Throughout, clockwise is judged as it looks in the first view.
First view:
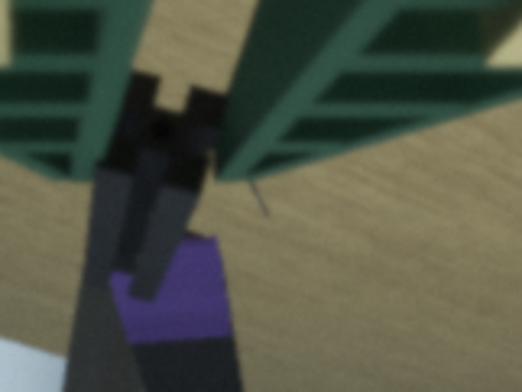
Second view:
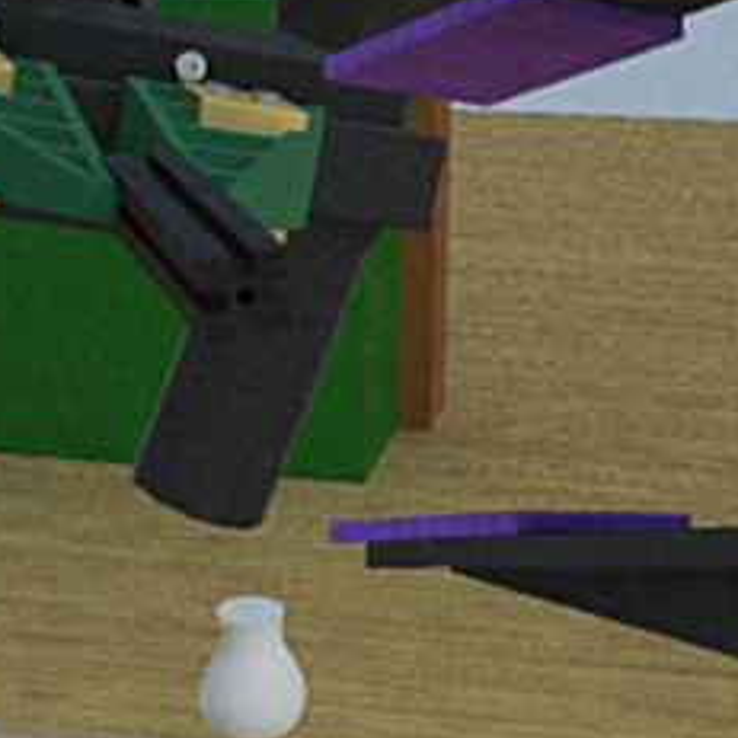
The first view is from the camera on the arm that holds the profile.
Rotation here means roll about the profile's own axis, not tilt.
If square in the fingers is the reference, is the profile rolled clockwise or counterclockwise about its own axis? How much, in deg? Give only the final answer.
clockwise, 16.6 degrees
